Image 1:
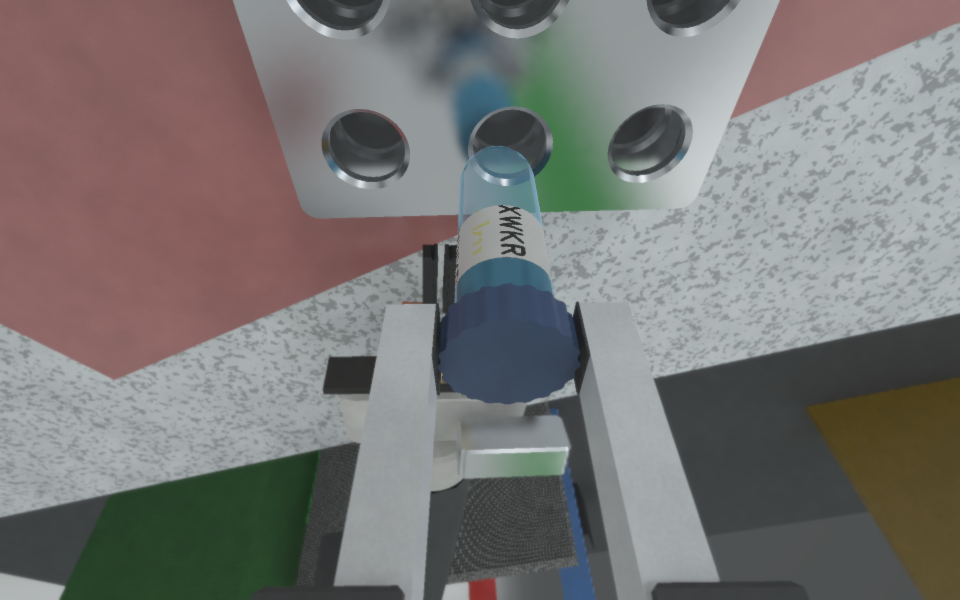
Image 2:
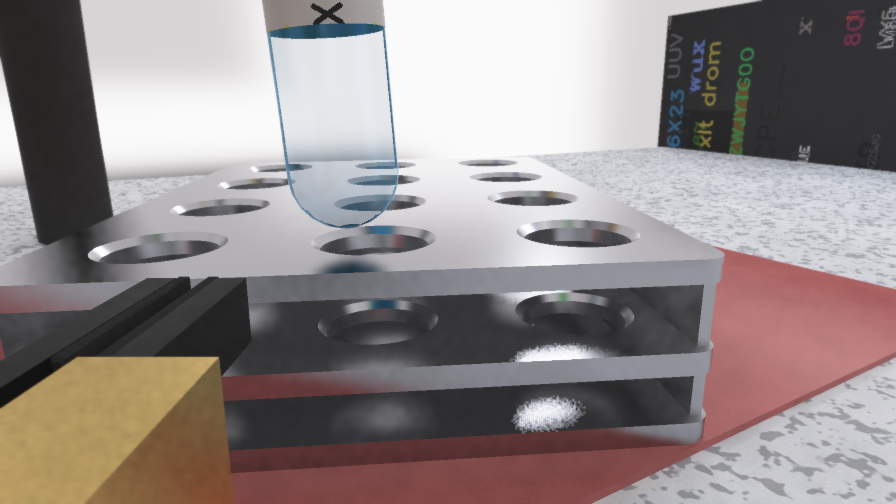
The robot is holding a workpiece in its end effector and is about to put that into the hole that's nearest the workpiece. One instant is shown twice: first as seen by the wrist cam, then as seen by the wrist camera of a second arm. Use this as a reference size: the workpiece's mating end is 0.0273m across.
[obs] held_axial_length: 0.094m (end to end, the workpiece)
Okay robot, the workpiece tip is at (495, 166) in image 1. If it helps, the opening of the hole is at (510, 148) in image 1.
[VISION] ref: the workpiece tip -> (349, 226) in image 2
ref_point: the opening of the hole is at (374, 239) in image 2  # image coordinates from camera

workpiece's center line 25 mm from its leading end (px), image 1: (498, 203)
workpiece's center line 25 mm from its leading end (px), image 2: (338, 125)
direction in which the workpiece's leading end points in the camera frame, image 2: [0.07, 0.96, 0.26]
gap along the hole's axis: 4.7 mm
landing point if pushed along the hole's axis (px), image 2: (351, 244)
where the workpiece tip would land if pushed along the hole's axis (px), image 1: (494, 160)
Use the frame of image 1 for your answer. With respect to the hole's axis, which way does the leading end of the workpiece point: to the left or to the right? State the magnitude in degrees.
3° right
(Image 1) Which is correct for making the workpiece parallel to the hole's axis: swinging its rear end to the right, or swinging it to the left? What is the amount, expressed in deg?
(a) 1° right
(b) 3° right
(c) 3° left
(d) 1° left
b
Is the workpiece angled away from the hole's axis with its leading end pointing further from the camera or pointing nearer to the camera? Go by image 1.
further
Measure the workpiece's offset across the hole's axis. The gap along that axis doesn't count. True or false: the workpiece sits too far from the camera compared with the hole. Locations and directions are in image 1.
True
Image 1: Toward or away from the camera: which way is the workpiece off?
Away from the camera
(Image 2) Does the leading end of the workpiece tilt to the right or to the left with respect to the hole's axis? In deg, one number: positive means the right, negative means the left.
+3
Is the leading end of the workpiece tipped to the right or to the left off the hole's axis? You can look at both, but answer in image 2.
right
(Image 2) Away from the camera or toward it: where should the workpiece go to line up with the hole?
Away from it
